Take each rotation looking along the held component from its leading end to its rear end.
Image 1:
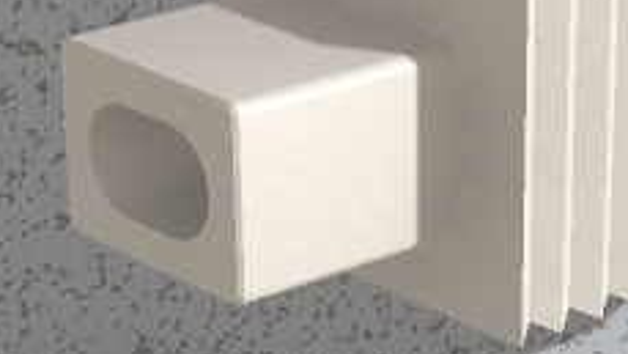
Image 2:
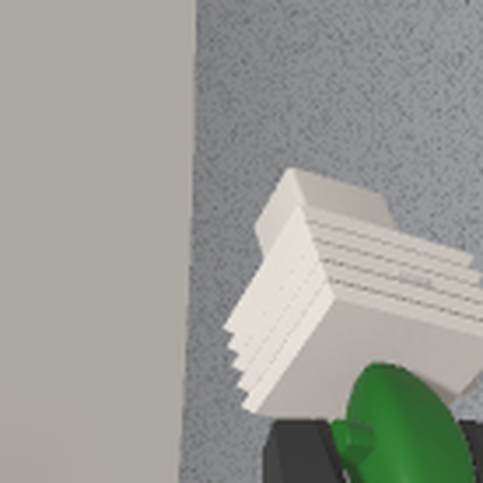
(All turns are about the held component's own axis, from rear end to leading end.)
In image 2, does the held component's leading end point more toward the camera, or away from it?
Away
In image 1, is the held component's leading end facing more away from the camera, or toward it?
Toward
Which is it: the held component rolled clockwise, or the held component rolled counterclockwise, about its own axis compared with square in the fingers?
Counterclockwise
